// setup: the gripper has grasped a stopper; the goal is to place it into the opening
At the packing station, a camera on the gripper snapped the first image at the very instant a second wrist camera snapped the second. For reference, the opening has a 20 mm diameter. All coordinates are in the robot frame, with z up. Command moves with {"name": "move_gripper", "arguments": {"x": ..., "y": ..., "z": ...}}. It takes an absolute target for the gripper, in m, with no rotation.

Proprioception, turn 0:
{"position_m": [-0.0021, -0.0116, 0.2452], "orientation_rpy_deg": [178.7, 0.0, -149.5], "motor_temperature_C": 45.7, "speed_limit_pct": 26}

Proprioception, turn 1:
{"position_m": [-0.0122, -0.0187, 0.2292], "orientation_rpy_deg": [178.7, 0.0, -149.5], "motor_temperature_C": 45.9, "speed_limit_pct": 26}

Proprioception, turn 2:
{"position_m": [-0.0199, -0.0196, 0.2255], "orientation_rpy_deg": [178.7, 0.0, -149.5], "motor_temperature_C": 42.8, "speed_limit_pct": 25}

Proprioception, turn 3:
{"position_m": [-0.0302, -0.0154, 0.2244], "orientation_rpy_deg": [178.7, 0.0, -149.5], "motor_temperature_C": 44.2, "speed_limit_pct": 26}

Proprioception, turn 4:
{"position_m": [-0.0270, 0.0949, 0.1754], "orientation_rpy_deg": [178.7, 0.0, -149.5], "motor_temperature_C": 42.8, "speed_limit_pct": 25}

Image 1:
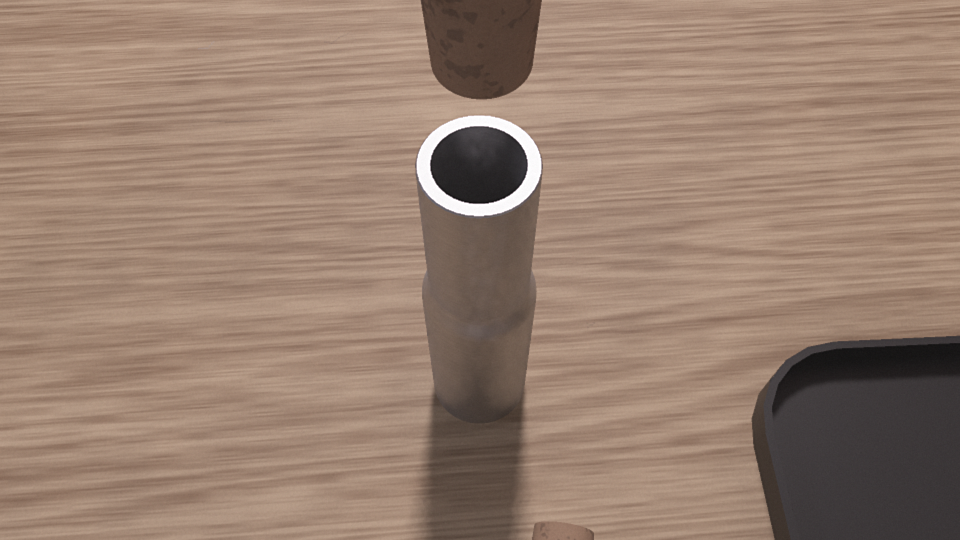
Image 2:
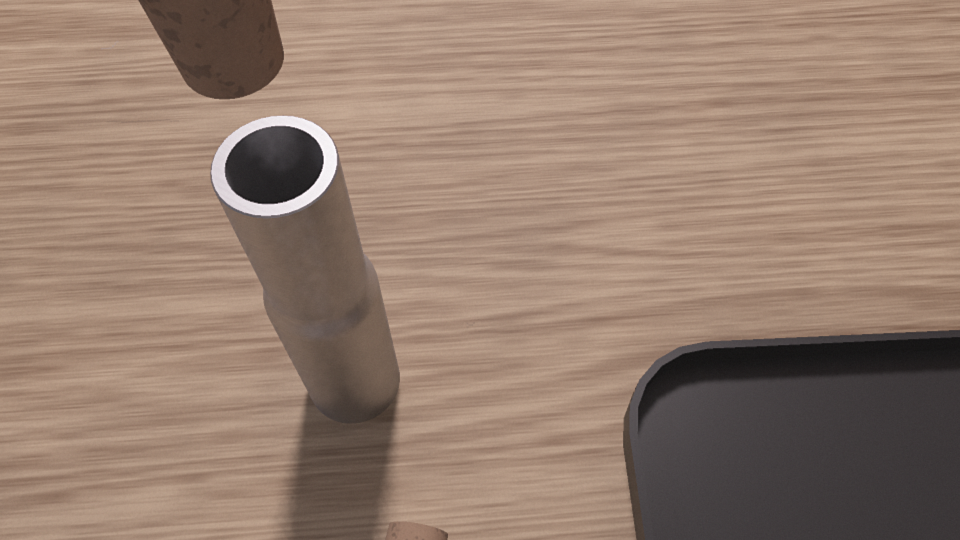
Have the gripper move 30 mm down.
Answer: {"name": "move_gripper", "arguments": {"x": -0.0270, "y": 0.0949, "z": 0.1454}}

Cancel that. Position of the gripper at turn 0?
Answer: [-0.0021, -0.0116, 0.2452]

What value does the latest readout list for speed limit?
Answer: 25%
